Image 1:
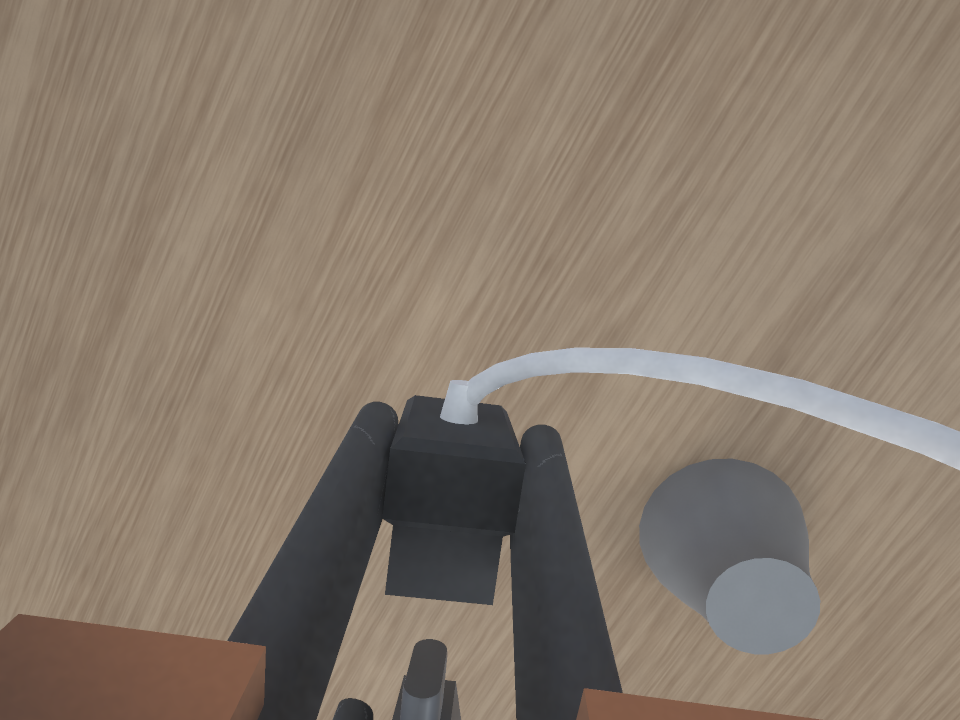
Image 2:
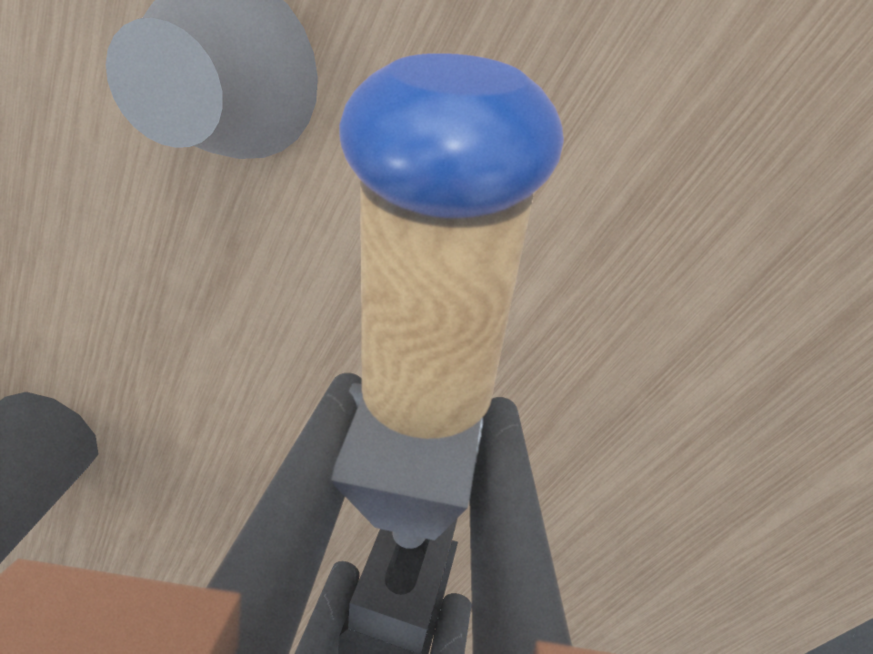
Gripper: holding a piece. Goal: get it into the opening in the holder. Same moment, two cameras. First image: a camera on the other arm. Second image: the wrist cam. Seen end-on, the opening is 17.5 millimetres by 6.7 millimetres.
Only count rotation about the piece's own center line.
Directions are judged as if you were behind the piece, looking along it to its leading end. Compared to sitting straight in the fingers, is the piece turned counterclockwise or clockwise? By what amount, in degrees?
clockwise, 5°

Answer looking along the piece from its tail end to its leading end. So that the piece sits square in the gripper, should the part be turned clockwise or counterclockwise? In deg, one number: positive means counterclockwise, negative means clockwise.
+5

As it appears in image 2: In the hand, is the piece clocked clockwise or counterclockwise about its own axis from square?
clockwise

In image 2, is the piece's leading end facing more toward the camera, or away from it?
away
